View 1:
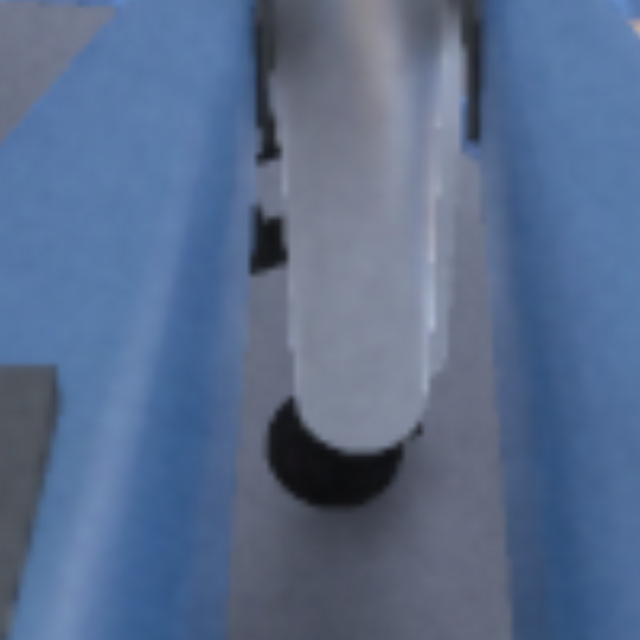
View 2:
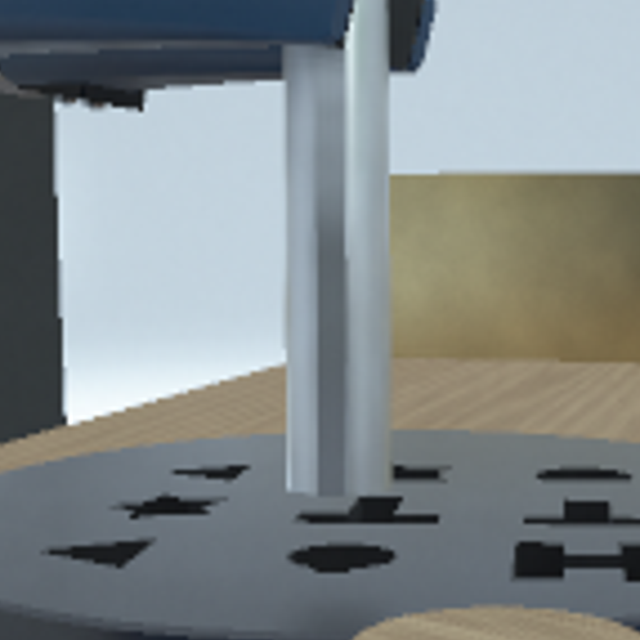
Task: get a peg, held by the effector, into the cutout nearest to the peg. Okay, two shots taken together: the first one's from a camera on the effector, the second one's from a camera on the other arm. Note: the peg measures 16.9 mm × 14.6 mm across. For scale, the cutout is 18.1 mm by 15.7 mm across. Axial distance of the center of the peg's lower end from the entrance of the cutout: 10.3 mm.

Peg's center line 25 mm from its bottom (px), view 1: [360, 272]
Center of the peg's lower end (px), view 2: [338, 488]
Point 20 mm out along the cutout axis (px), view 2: [339, 416]
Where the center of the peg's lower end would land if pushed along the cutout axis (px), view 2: [340, 560]
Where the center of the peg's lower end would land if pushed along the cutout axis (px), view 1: [355, 436]

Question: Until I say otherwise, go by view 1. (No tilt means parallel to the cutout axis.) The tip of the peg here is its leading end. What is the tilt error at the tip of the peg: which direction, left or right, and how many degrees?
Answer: Right, 4°
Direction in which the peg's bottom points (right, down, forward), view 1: [-0.02, 0.66, 0.75]
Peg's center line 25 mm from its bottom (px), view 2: [337, 308]

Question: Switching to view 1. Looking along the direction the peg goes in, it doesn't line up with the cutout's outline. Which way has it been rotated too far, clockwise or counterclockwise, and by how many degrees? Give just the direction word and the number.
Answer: counterclockwise 4

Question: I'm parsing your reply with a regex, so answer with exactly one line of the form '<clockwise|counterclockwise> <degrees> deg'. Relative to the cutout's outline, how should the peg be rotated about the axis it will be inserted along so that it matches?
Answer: clockwise 4 deg
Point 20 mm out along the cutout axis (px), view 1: [345, 354]

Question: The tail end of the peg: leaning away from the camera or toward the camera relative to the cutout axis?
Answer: Toward

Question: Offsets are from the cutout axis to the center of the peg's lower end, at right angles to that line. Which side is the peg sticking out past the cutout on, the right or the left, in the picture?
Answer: right

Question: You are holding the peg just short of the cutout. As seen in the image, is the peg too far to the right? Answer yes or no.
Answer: Yes
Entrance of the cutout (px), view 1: [334, 445]

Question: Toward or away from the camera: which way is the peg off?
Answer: Away from the camera

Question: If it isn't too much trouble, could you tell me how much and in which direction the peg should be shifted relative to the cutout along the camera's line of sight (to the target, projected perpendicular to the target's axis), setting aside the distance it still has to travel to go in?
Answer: 1.5 mm toward the camera
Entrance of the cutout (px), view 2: [342, 556]
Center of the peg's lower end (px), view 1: [361, 390]
